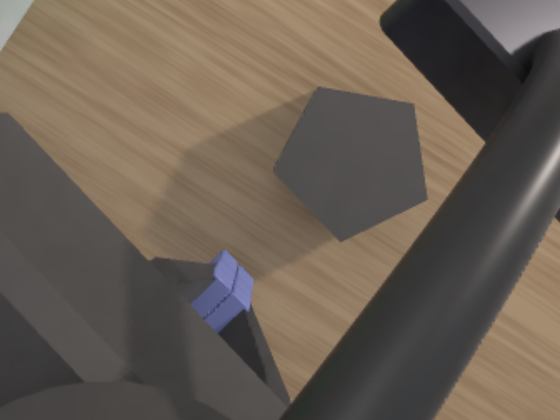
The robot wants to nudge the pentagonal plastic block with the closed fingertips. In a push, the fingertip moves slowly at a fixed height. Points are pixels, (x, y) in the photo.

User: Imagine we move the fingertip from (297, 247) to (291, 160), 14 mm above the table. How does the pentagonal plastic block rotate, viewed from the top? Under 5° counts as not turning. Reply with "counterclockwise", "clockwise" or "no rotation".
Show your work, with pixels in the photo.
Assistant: In the photo, it goes mostly up.
The center of mass is at (350, 158).
The push's line passes left of the center of mass.
Pushing up, left of the center of mass, turns it clockwise.
Answer: clockwise
